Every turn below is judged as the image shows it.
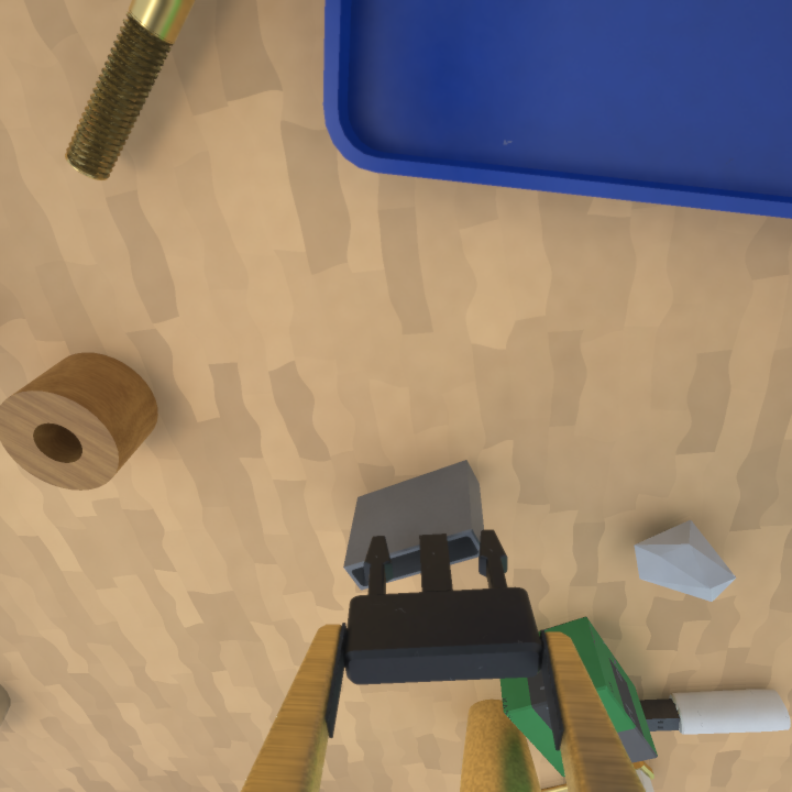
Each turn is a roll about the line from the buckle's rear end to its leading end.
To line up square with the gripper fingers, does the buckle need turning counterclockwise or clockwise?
Clockwise
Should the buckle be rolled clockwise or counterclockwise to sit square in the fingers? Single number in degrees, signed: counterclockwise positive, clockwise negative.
-2.2
